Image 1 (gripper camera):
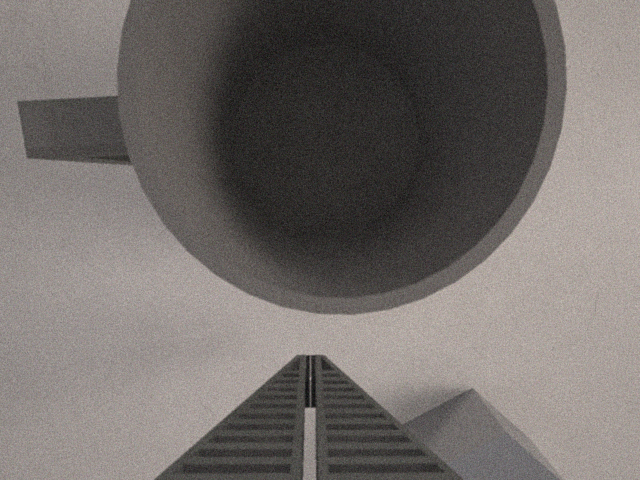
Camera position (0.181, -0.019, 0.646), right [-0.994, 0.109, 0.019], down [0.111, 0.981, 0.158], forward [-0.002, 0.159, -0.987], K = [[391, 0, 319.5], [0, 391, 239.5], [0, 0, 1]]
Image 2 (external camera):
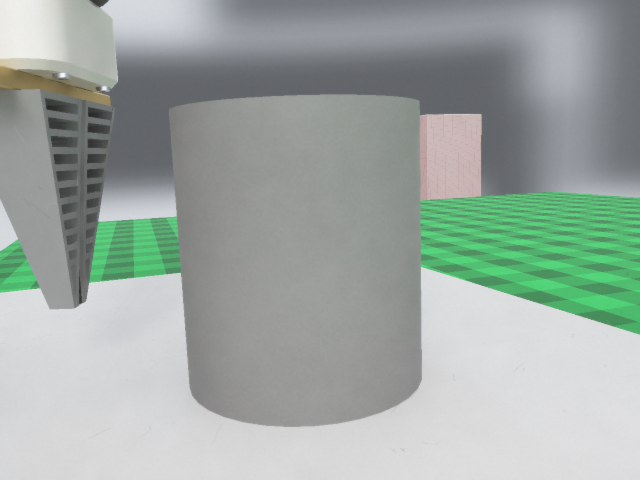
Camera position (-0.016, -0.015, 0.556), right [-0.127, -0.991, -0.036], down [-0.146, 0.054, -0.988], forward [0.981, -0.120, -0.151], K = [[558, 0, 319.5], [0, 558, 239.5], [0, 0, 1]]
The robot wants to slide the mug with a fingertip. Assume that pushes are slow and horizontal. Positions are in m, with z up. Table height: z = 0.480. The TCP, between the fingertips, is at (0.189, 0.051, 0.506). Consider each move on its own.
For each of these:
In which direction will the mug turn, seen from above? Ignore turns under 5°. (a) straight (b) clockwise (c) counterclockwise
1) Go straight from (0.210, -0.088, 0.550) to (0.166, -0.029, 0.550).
b
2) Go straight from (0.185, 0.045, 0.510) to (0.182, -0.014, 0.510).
a
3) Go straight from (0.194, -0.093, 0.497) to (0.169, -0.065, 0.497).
b
